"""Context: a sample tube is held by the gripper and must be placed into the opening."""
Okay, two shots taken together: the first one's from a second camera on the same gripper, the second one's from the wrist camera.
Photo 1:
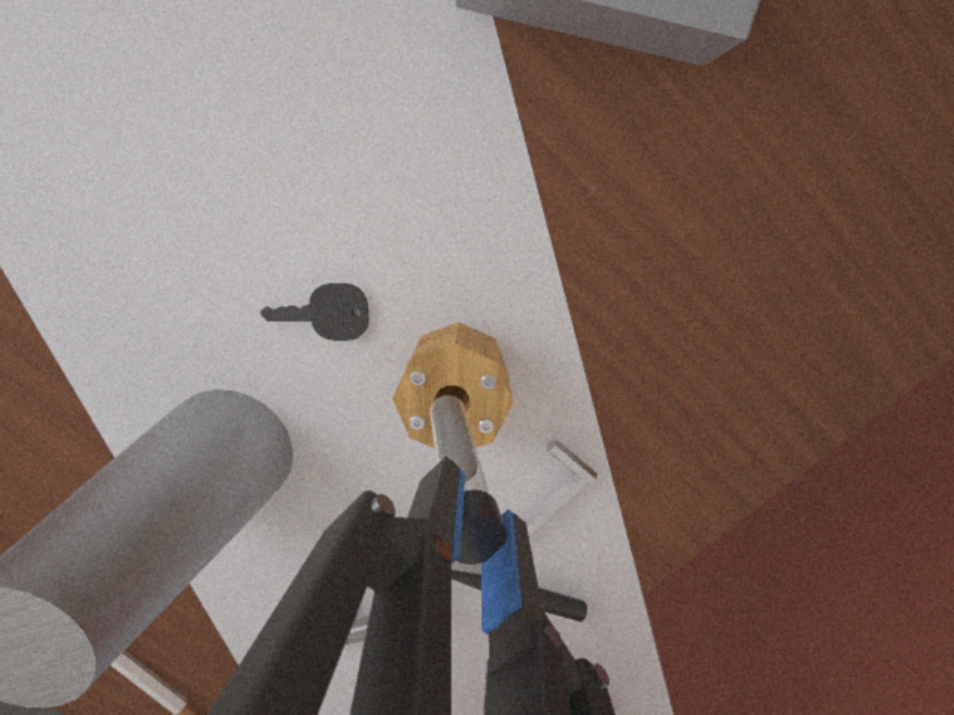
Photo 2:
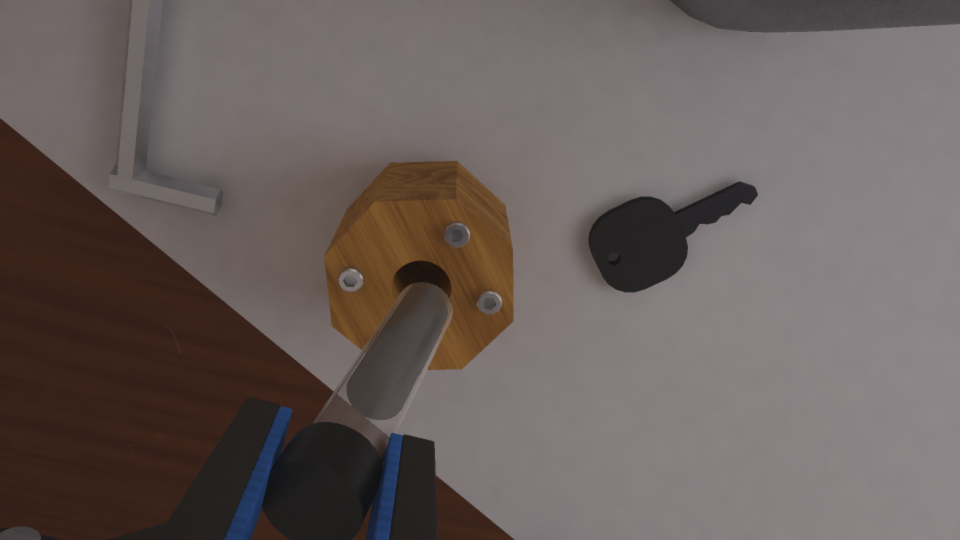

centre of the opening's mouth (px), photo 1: (452, 401)
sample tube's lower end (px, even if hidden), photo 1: (447, 409)
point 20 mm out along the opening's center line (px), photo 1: (448, 422)
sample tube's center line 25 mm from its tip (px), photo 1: (454, 443)
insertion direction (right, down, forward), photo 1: [0.01, -0.30, 0.95]
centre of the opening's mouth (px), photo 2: (421, 288)
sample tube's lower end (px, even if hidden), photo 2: (425, 306)
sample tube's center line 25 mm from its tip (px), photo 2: (396, 357)
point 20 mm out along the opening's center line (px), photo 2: (416, 324)
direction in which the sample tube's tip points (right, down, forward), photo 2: [0.18, -0.38, 0.91]
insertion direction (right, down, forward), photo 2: [-0.02, -0.38, 0.93]
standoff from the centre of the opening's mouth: 1.03 cm
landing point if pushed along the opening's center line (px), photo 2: (427, 289)
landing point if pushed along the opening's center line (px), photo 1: (448, 399)
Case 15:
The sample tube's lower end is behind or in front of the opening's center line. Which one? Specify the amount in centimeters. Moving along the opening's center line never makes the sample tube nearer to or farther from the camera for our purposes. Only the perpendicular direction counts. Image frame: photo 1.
0.07 cm in front
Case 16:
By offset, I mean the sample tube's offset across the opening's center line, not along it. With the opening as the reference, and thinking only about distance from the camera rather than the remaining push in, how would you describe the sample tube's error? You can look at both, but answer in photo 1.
Closer to the camera than the target
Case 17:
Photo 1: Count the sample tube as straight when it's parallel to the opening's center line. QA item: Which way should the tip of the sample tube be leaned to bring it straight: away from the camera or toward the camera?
The tip should be leaned 3° away from the camera.
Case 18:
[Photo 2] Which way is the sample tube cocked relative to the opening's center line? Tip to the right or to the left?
right
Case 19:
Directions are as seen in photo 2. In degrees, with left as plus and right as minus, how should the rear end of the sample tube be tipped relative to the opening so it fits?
-11°
